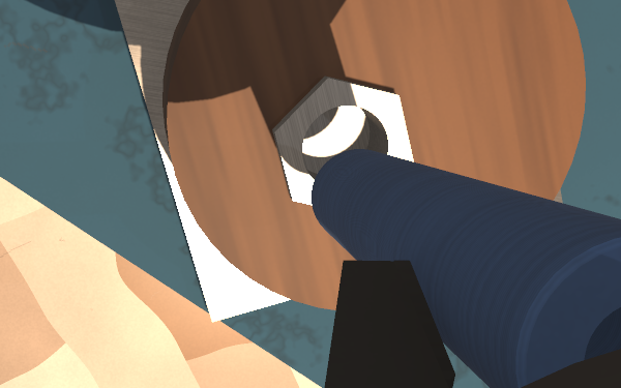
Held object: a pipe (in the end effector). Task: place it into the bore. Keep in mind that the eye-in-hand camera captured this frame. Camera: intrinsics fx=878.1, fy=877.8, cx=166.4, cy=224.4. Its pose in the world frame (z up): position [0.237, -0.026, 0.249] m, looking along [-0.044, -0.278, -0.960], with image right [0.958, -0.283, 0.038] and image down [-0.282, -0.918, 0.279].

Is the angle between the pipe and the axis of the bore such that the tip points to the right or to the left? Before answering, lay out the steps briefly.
Tip at [358, 196]
50 mm back along its center line: [419, 231]
If it were straight, that would be at [437, 274]
The difference has a component of 19.7 px to the left
At about 6.33 px/mm, that's 19.7 / 6.33 = 3.1 mm
Its back end leans asin(3.1 / 50) = 4° that way, so its tip points to the right
=> Right
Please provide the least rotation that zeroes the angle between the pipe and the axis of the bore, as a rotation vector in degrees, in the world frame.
[9, 1, 0]
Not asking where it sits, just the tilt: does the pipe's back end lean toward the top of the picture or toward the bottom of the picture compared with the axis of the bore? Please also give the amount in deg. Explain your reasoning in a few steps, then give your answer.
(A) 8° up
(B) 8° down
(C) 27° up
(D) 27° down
Tip at [358, 196]
50 mm back along its center line: [419, 231]
If it were straight, that would be at [437, 274]
The difference has a component of 43.0 px toward the top of the picture
At about 6.11 px/mm, that's 43.0 / 6.11 = 7.0 mm
Its back end leans asin(7.0 / 50) = 8° that way, so its tip points toward the bottom of the picture
=> A
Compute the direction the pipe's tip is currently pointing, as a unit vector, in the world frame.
[0.02, -0.15, -0.99]
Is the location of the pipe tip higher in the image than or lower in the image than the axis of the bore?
Lower
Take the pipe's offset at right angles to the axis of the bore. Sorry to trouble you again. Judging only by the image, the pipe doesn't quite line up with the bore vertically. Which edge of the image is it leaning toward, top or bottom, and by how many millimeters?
Bottom, 4.9 mm
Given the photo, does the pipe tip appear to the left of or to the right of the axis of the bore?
Left
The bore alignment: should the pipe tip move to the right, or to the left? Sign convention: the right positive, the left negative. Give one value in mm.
3.1
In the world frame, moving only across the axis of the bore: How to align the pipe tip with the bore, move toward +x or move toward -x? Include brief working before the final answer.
Move to the right ≈ 3.1 mm, along [0.96, -0.28, 0.00]
Move toward the bottom of the picture ≈ -4.9 mm, along [-0.28, -0.96, 0.00]
x: 3.1 × 0.96 + -4.9 × -0.28 = 4.3 mm
=> +x
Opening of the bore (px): [345, 148]
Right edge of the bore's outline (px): [388, 148]
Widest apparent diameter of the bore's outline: 88 px
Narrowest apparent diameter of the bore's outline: 82 px
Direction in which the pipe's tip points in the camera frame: [0.03, -0.14, 0.99]
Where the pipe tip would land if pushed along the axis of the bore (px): [331, 169]
